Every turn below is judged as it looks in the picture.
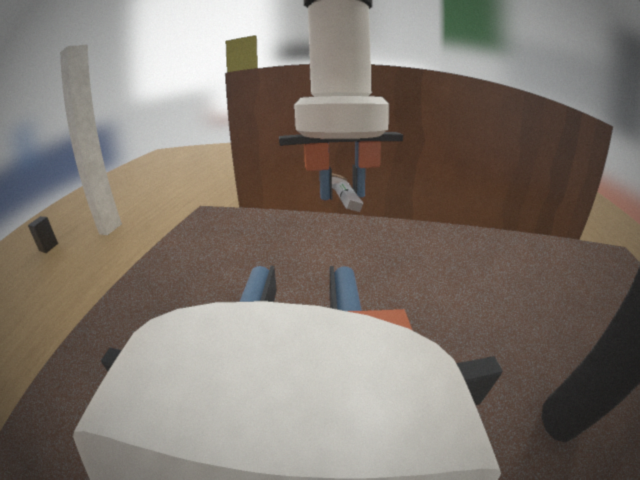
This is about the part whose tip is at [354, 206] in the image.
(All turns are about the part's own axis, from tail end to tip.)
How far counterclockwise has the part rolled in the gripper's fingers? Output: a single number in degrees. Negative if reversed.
-20
